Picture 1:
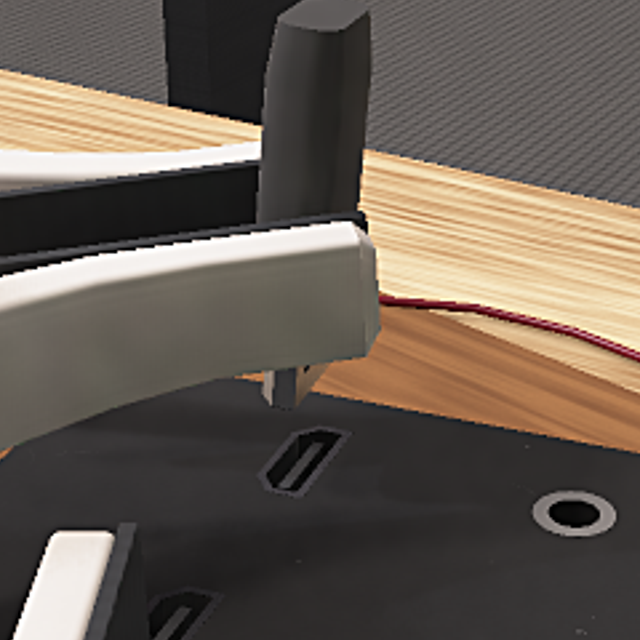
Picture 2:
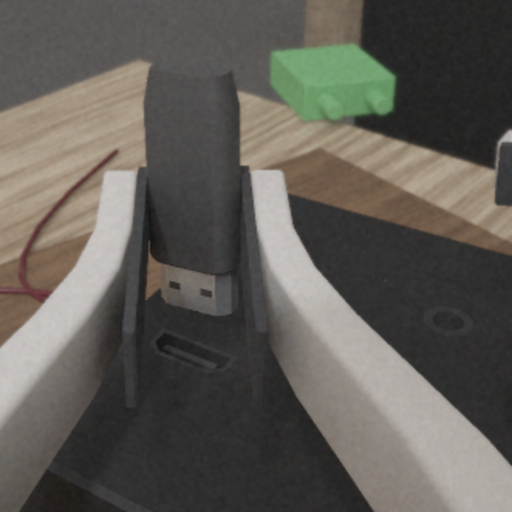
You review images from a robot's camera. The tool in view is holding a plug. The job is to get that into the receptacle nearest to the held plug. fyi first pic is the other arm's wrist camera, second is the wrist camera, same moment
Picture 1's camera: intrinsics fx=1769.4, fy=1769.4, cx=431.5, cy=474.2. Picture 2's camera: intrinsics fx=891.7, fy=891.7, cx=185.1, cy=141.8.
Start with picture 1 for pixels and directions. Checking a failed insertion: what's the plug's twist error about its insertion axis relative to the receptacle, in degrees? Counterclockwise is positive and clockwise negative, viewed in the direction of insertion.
4°
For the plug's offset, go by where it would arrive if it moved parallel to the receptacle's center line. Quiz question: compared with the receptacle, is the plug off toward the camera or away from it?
Toward it
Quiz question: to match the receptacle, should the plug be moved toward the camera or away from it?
Away from it
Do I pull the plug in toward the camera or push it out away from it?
Push it out away from the camera, 1.5 mm.
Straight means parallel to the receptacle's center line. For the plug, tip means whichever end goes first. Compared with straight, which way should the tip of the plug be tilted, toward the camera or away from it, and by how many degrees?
Away from the camera, 2°
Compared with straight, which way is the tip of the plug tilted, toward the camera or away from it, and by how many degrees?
Toward the camera, 2°
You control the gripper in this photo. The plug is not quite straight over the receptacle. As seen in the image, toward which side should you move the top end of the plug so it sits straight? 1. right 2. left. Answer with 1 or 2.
2
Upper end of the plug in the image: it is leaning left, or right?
right
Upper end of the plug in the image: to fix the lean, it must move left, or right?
left
